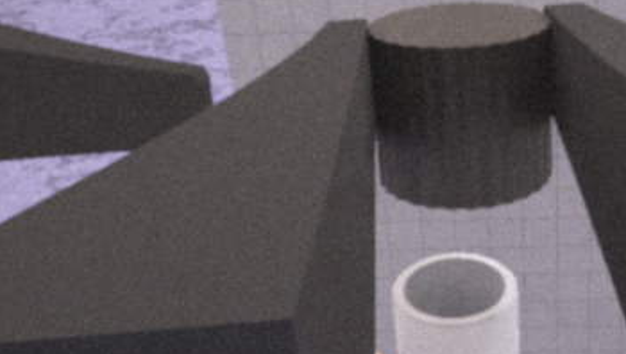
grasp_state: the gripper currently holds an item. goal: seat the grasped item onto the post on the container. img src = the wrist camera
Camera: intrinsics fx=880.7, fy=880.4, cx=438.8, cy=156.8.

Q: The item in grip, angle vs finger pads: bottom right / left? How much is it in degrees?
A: Left, 1 deg
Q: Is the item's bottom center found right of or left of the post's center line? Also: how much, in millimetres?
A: Right, 3.2 mm
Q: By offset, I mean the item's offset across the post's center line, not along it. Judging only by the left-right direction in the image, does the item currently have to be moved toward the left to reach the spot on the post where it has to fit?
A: Yes
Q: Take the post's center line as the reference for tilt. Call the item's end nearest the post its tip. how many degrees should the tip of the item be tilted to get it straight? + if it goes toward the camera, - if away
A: -5°
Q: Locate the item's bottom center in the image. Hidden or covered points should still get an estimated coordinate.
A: (465, 172)
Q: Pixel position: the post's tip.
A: (454, 286)
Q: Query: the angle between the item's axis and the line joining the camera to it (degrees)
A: 66 deg
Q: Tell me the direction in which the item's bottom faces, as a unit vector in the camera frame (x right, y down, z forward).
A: [0.05, 0.92, 0.38]
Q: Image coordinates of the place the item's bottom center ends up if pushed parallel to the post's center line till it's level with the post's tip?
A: (471, 285)
